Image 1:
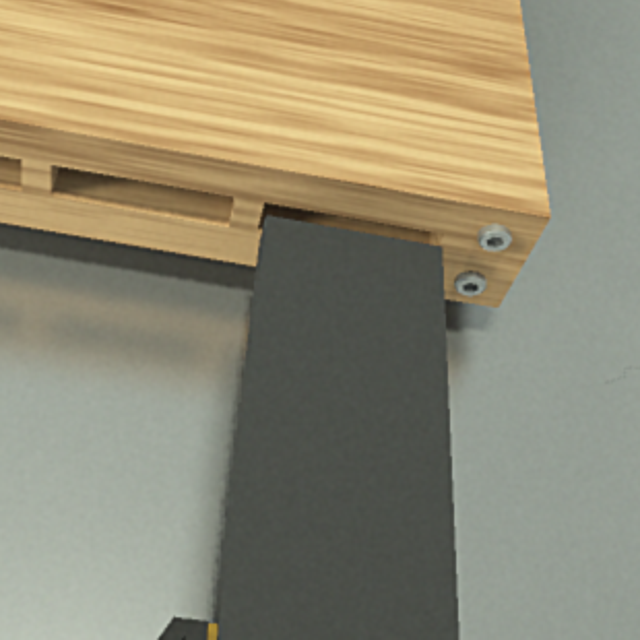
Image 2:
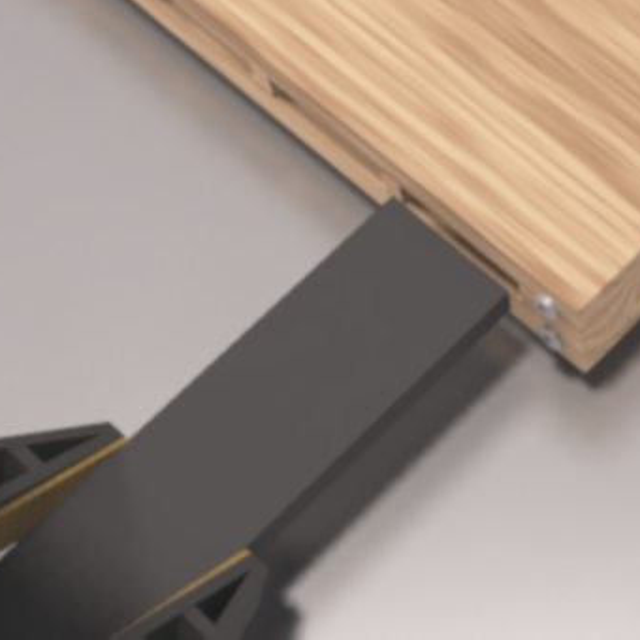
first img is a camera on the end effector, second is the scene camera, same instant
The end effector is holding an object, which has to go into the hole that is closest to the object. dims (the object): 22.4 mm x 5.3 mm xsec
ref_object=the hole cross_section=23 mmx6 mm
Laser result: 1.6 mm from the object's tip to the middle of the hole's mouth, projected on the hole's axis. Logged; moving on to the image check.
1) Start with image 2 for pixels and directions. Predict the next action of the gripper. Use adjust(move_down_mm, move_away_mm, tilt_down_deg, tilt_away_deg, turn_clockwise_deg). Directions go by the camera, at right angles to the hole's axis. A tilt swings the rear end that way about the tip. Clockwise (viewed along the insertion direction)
adjust(-0.1, 0.1, 0, 0, 0)
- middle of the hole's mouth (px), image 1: [349, 233]
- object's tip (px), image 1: [349, 243]
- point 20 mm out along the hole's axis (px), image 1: [344, 369]
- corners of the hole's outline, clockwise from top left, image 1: [264, 202], [444, 234], [430, 262], [256, 232]
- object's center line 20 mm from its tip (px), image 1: [344, 381]
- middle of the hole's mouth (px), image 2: [459, 243]
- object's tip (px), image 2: [452, 251]
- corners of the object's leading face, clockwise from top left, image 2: [392, 194], [509, 290], [512, 308], [397, 213]
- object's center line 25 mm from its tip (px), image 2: [321, 375]
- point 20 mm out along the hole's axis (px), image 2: [356, 342]
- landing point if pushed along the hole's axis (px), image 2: [460, 243]
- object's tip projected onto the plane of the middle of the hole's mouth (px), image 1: [350, 233]
